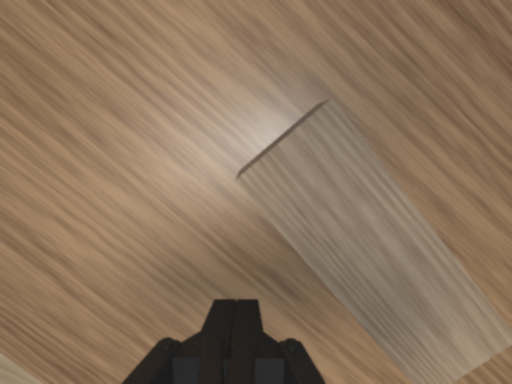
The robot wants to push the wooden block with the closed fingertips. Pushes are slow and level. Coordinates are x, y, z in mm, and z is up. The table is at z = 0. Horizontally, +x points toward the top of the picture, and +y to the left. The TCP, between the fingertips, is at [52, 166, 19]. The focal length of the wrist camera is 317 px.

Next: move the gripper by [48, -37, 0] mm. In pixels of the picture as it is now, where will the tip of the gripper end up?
[327, 210]

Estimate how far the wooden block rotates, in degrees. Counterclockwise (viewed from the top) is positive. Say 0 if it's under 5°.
-26
